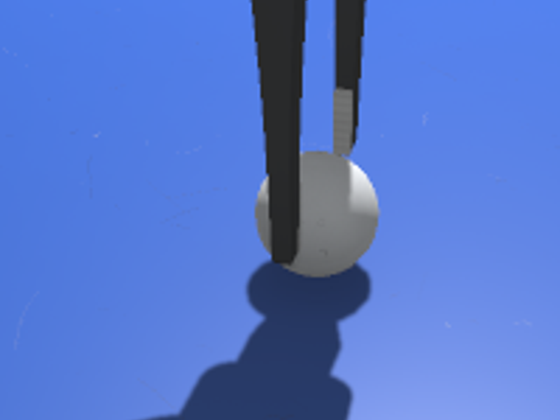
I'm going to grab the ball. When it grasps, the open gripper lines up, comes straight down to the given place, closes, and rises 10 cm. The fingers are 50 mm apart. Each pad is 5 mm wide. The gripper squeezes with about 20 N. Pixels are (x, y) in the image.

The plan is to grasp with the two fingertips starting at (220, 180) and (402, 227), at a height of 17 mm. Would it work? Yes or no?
Yes
